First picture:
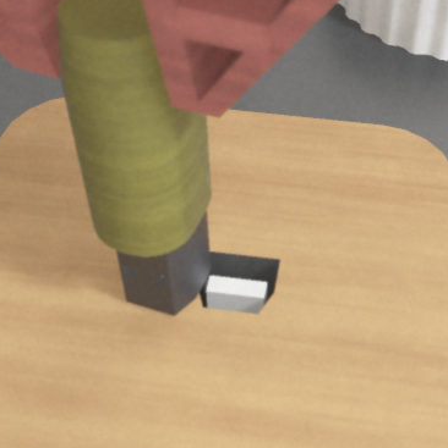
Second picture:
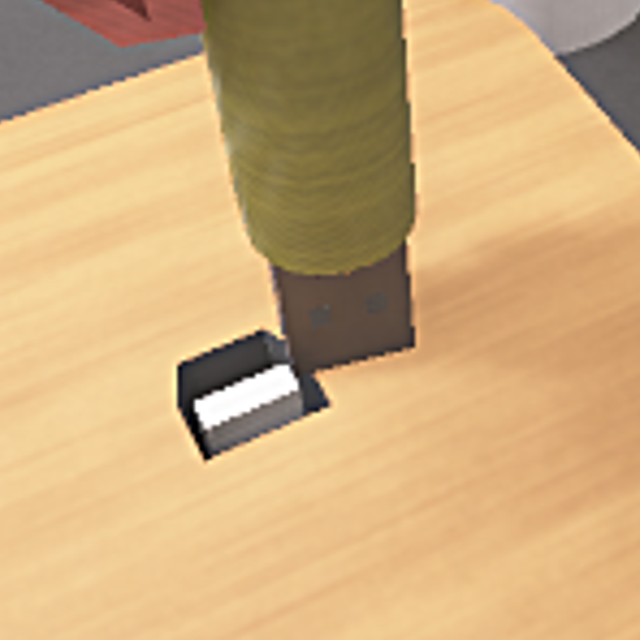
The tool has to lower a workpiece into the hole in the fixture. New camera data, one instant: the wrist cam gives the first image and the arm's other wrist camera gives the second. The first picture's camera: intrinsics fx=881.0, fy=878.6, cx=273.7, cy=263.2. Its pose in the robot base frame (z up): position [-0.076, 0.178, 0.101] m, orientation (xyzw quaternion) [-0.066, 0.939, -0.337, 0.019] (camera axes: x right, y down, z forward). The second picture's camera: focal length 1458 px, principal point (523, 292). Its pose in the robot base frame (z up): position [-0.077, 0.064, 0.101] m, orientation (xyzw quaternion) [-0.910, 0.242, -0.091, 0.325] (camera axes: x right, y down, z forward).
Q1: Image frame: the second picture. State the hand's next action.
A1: Roll the workpiece 11 deg counterclockwise, as seen from its tail end. Shift the workpiece 6.9 mm left and 3.7 mm to the near side. Then push it straight in.
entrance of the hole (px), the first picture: (236, 282)
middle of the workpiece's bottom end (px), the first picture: (164, 285)
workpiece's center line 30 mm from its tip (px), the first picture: (132, 61)
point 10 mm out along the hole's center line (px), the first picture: (234, 220)
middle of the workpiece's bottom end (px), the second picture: (342, 322)
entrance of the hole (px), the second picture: (244, 388)
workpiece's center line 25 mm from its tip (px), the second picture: (301, 30)
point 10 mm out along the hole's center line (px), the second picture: (221, 288)
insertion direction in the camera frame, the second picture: [-0.01, 0.64, 0.77]
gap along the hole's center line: 0.1 mm
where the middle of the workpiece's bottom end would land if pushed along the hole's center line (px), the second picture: (342, 324)
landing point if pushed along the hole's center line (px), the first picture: (164, 285)
